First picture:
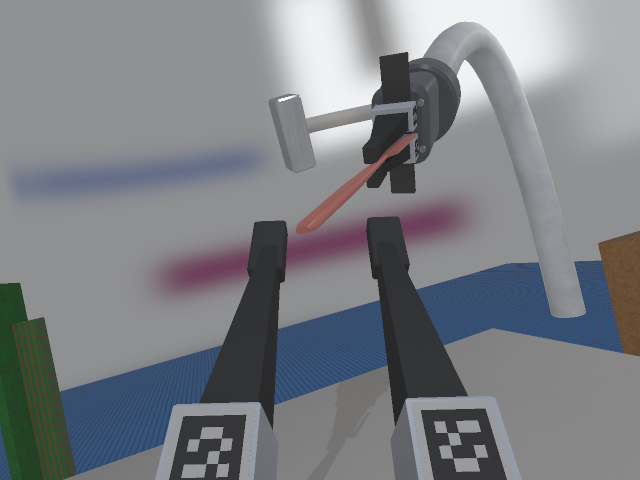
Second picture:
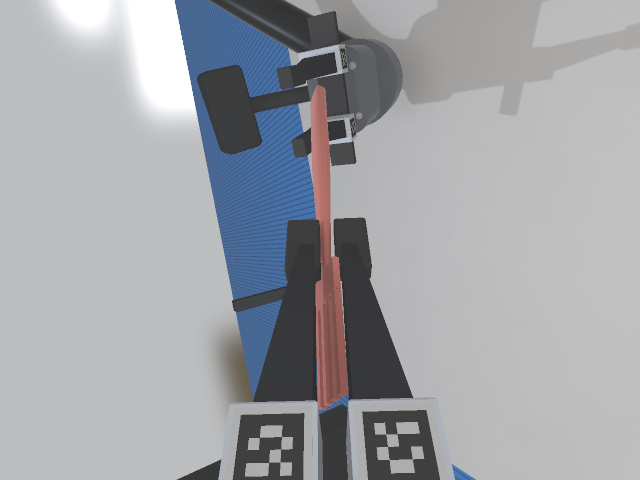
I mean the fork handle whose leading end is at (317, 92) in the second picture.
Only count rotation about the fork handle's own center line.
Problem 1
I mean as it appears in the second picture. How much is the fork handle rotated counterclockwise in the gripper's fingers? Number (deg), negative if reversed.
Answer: -19

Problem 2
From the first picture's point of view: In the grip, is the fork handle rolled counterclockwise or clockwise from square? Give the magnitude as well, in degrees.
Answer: Counterclockwise, 19 degrees

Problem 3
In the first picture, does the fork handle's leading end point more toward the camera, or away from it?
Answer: Toward

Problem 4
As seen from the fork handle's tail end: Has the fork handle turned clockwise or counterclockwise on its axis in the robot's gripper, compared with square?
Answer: Clockwise

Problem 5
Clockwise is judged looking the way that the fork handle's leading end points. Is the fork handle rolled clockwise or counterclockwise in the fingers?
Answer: Clockwise
